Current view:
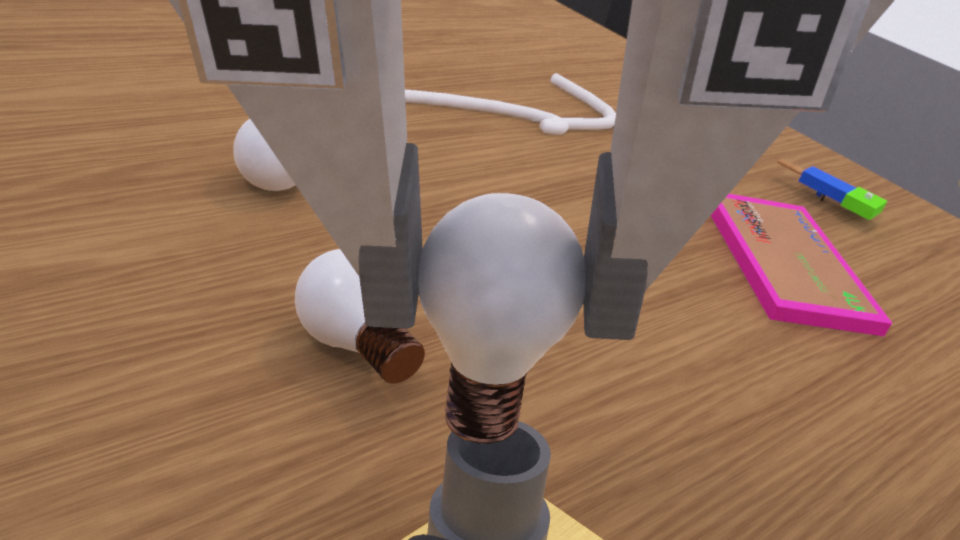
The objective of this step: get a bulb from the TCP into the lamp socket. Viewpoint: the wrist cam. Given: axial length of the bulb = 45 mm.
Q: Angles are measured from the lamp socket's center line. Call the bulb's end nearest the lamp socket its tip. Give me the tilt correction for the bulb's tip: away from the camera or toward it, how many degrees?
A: Toward the camera, 4°
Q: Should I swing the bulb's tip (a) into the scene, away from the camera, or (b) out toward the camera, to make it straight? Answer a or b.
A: b
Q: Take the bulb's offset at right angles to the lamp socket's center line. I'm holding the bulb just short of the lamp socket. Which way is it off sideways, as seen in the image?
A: Left.
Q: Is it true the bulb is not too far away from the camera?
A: No
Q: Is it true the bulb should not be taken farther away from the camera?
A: Yes
